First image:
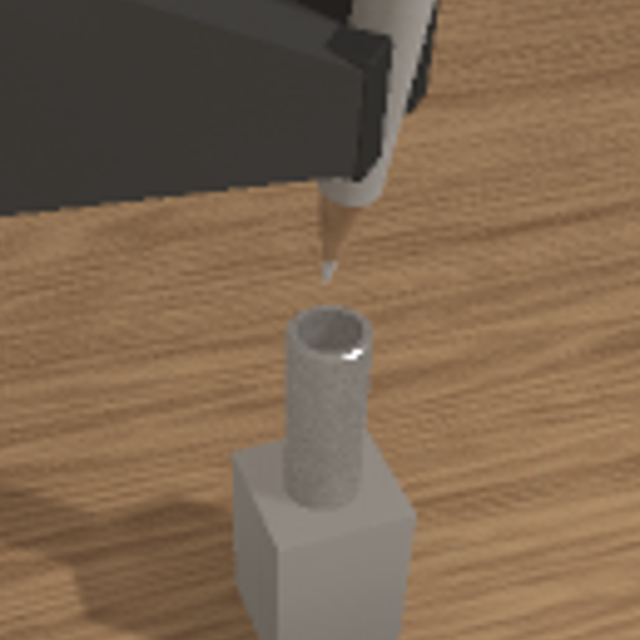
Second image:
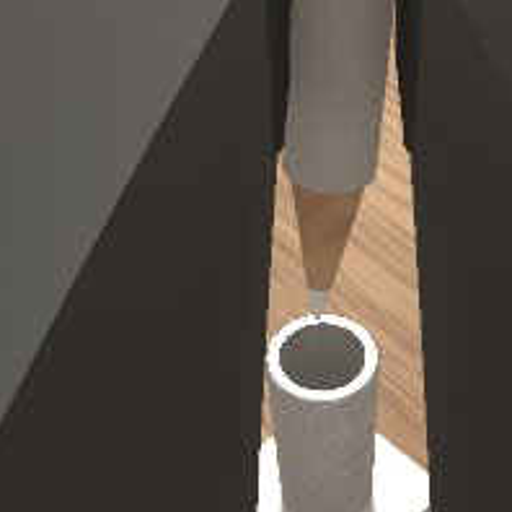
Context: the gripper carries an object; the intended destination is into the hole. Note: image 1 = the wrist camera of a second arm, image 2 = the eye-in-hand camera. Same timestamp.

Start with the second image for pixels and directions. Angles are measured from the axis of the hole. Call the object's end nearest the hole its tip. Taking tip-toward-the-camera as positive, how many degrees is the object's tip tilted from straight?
10 degrees
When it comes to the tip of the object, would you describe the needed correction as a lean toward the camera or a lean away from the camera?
Away
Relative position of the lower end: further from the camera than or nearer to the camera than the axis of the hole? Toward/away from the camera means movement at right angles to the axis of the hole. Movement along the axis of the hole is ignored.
Nearer
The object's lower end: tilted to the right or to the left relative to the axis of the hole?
Left
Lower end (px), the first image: [325, 280]
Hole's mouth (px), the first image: [329, 330]
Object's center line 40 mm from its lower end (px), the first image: [382, 46]
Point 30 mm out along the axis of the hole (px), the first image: [338, 156]
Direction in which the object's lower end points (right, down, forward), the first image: [-0.11, 0.52, 0.84]
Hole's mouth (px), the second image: [322, 356]
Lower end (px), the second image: [316, 317]
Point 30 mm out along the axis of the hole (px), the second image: [316, 159]
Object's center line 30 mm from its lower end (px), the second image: [338, 60]
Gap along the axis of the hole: 8.8 mm
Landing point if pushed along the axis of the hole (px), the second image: [318, 364]
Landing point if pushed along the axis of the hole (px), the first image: [323, 326]
